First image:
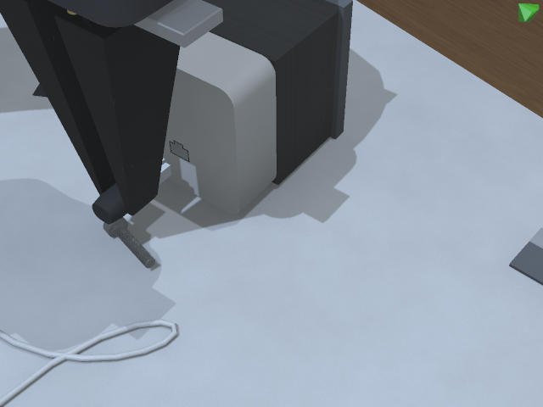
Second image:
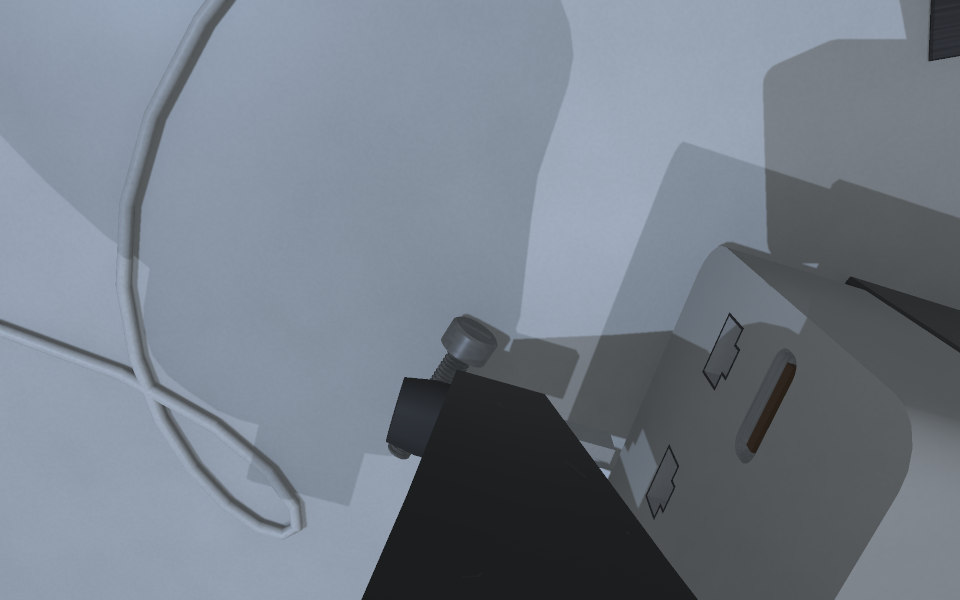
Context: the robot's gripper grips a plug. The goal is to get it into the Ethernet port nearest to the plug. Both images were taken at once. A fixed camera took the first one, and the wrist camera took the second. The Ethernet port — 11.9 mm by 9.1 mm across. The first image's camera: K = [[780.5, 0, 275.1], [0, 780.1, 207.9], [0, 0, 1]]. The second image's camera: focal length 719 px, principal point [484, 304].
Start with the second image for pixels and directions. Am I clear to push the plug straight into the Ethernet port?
Yes. It's lined up and straight, so push it straight in.
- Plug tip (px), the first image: [162, 164]
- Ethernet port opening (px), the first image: [179, 151]
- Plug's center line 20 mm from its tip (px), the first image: [135, 187]
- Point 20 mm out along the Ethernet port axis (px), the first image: [152, 173]
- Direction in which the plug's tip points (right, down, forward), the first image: [0.60, -0.58, 0.55]
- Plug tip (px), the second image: [602, 465]
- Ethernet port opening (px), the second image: [661, 481]
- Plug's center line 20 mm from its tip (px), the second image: [507, 439]
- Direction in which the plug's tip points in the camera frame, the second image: [0.95, 0.28, 0.10]
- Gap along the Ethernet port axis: 12.5 mm
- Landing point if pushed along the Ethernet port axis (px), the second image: [661, 481]
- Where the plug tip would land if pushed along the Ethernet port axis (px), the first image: [179, 151]
